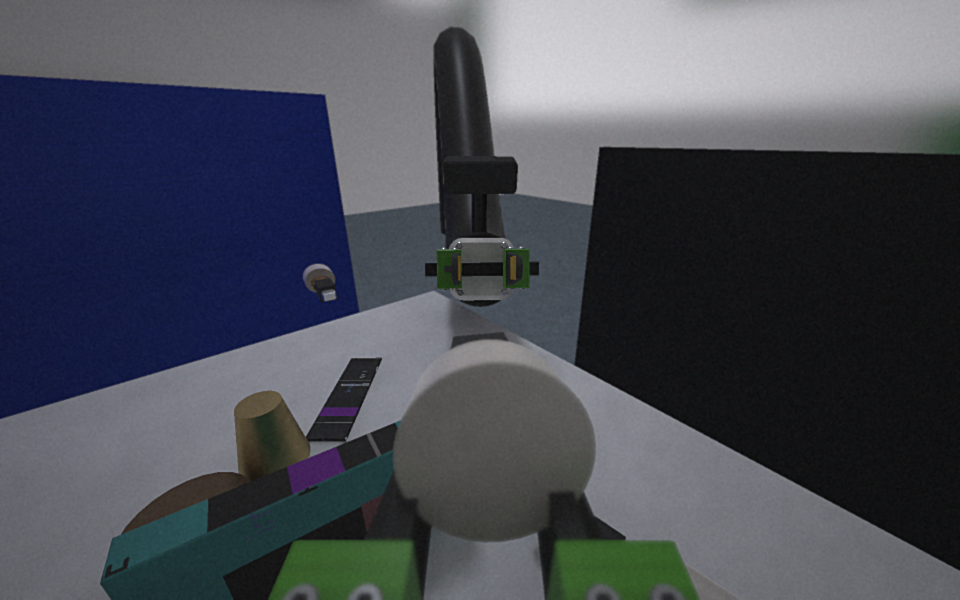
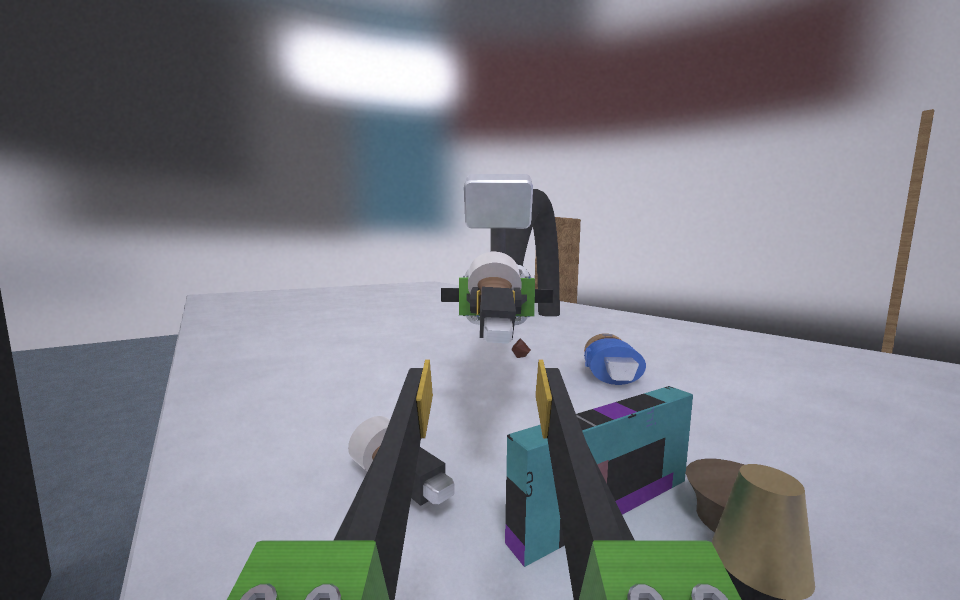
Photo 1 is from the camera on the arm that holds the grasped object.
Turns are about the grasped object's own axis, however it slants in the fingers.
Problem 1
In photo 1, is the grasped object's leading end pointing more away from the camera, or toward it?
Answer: Away
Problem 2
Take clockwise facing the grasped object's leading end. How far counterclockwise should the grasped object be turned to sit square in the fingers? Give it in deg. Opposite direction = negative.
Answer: +5
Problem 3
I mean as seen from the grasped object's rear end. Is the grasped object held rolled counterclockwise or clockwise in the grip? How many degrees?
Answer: Counterclockwise, 5 degrees
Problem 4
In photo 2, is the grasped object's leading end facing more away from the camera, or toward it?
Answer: Toward
